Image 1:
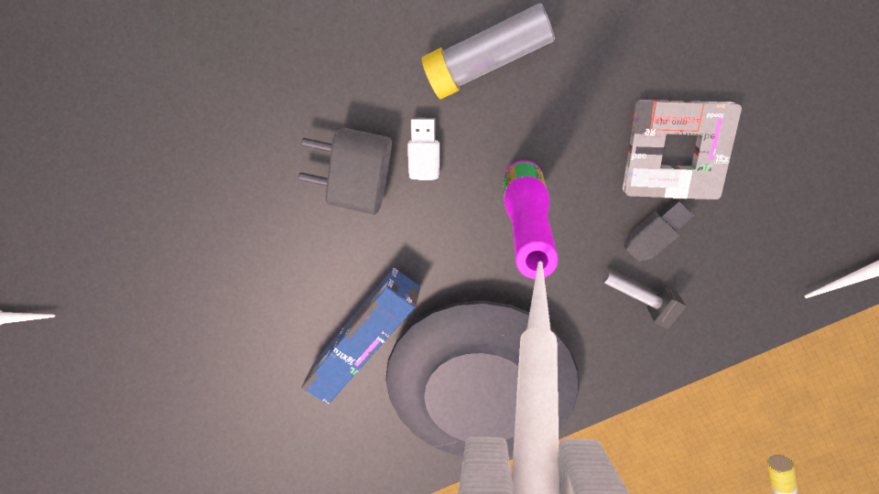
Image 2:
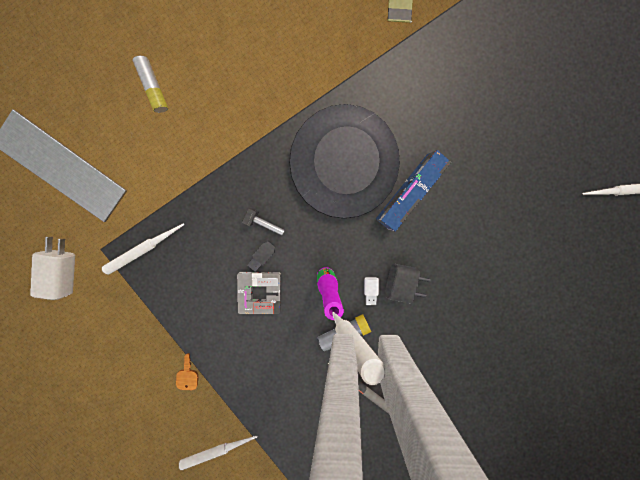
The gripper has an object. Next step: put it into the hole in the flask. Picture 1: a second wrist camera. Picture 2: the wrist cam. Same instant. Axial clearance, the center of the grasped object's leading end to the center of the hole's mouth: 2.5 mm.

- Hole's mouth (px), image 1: [536, 260]
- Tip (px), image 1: [540, 263]
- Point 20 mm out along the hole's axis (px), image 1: [541, 286]
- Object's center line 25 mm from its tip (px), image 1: [539, 306]
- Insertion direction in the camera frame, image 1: [0.09, -0.40, 0.91]
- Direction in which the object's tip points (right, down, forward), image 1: [0.17, -0.54, 0.83]
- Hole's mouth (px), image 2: [334, 311]
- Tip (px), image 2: [333, 312]
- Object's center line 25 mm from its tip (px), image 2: [339, 321]
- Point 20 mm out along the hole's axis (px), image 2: [336, 322]
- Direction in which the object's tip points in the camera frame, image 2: [-0.12, 0.02, 0.99]
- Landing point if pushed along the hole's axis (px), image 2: [332, 311]
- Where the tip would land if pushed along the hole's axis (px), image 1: [539, 260]
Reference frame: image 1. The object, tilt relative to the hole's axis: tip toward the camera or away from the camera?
Toward
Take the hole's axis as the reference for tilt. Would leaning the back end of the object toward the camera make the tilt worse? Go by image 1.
No
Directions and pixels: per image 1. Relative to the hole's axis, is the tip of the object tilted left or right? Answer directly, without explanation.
Right
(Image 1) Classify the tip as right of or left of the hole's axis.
Right
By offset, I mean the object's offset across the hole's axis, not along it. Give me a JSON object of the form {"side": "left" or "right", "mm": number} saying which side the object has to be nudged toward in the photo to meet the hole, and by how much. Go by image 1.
{"side": "left", "mm": 1.0}
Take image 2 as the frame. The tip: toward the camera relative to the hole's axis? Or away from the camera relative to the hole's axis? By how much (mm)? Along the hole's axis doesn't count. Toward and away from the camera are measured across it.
0.0 mm
